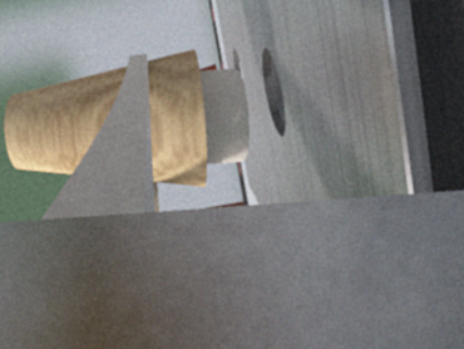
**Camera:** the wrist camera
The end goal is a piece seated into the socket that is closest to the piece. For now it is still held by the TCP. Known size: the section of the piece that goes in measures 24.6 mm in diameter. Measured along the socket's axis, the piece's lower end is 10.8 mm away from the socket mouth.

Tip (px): (240, 114)
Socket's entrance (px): (273, 92)
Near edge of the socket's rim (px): (281, 89)
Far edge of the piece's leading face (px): (233, 115)
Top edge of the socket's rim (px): (264, 48)
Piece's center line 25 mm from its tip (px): (145, 122)
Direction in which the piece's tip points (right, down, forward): [1.00, -0.08, -0.04]
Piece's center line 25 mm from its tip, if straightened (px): (147, 132)
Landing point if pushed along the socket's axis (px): (281, 106)
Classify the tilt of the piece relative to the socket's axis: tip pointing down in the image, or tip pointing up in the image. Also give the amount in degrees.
Down, 6.7 deg
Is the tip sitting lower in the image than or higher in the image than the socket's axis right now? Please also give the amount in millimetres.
Lower, 4.3 mm
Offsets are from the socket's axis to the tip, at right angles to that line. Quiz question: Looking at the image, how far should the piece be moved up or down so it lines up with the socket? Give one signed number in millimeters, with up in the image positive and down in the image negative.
+4.3 mm
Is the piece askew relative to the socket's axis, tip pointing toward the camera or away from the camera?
Away
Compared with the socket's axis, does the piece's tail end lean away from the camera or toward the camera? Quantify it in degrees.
Toward, 3.4 deg
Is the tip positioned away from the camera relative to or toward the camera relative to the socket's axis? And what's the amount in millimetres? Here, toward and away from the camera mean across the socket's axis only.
Toward, 8.4 mm
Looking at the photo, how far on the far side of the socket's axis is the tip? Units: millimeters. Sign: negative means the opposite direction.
-8.4
